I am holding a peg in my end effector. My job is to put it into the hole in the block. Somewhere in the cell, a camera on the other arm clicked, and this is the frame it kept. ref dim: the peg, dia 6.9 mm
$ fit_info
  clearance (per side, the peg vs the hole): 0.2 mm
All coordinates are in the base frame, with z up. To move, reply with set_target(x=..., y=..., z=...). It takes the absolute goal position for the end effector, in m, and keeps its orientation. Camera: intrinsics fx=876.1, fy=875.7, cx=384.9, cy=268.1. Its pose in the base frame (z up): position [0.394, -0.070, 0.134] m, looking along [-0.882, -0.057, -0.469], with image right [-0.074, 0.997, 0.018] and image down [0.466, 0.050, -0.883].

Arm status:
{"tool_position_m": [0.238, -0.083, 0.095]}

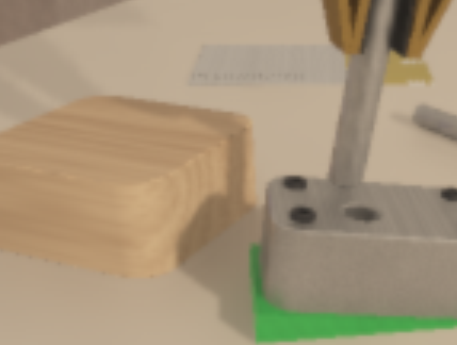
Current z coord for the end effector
0.095 m
